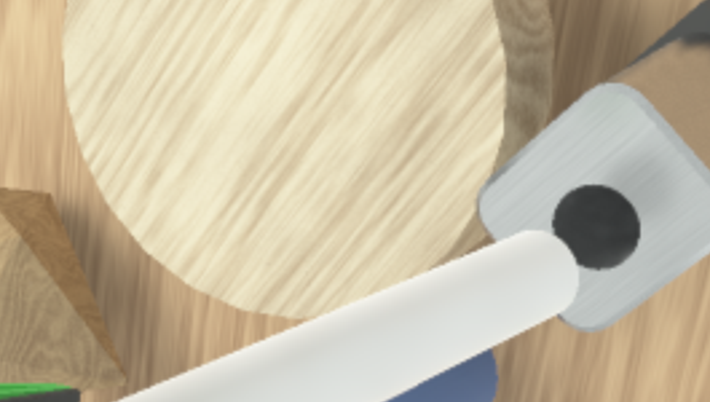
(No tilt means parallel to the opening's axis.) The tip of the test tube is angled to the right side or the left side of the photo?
It is angled to the right side.
